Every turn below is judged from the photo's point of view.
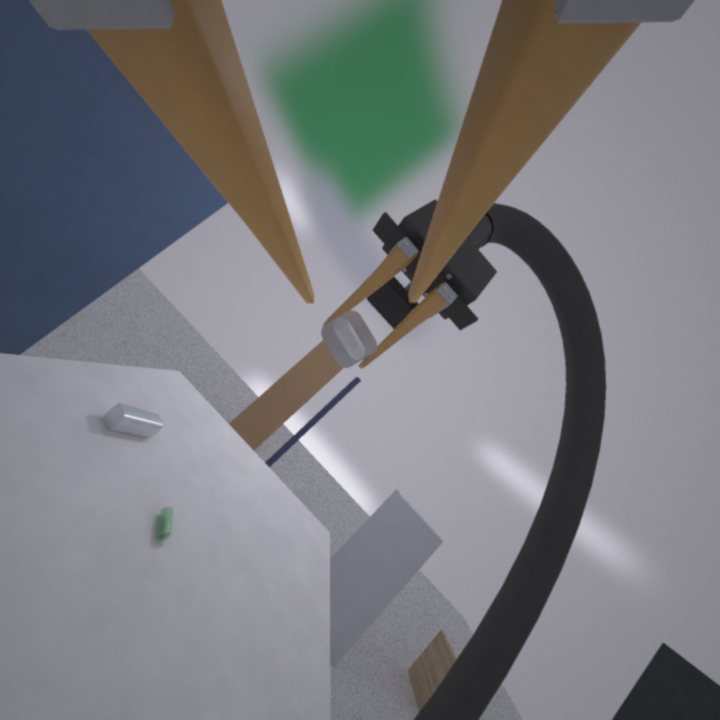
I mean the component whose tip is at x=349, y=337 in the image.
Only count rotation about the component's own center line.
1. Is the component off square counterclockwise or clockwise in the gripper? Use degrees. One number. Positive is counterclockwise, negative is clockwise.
-11
